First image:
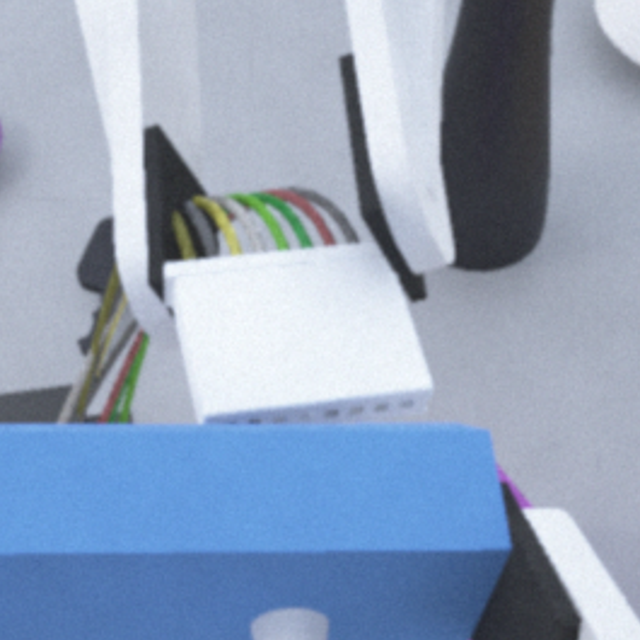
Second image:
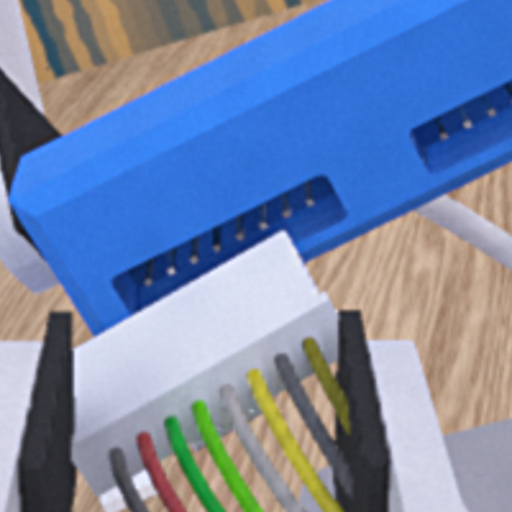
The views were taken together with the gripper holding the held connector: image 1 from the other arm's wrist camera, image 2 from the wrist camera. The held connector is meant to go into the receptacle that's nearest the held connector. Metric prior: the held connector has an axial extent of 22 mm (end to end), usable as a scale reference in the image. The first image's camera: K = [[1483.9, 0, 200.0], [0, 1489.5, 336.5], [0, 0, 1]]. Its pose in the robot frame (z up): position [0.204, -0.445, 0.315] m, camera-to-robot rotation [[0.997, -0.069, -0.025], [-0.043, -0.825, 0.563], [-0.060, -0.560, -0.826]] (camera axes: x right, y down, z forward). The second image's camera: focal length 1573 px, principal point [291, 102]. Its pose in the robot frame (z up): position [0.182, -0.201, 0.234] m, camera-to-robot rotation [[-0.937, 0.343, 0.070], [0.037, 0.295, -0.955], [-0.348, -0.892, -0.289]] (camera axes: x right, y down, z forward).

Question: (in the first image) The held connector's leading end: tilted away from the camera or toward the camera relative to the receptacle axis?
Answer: Away

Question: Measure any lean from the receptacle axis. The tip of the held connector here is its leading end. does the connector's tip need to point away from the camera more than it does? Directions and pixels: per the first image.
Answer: no

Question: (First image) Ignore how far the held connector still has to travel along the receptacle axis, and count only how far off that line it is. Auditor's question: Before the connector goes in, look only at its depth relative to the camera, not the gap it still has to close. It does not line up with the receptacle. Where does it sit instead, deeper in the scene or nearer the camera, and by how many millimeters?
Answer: Deeper in the scene, 1.1 mm

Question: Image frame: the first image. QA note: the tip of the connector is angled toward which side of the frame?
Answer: Right

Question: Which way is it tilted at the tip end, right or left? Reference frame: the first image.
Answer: right

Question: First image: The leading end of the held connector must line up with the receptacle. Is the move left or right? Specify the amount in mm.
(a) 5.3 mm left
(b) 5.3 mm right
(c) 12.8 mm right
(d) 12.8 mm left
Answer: a

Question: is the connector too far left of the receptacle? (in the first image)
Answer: no

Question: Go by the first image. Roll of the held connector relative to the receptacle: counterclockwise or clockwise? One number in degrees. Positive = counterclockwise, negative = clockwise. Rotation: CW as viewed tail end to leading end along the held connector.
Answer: 0

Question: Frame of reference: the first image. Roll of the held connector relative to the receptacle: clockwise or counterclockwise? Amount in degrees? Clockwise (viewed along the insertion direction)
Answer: 0°

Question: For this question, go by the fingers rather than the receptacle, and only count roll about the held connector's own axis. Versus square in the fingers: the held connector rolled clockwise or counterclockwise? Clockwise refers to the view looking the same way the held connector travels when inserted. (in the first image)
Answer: Counterclockwise
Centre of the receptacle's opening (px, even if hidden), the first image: [278, 492]
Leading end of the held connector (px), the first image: [318, 415]
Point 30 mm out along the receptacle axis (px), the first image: [261, 279]
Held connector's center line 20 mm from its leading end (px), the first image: [281, 279]
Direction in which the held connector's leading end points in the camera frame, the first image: [0.18, 0.80, -0.57]
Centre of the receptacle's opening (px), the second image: [228, 248]
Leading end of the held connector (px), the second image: [187, 311]
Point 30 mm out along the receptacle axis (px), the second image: [232, 378]
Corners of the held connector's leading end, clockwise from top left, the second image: [65, 353], [284, 228], [307, 269], [90, 393]
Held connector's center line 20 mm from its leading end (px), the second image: [210, 390]
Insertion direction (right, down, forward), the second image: [-0.05, -0.33, 0.94]
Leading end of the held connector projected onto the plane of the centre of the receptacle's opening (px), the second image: [188, 270]
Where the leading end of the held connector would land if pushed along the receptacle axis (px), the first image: [326, 493]

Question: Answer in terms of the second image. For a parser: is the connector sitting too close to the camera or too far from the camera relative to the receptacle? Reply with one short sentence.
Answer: It is too far from the camera.

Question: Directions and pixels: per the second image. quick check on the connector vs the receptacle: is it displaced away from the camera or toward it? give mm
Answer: away from the camera, 2.7 mm
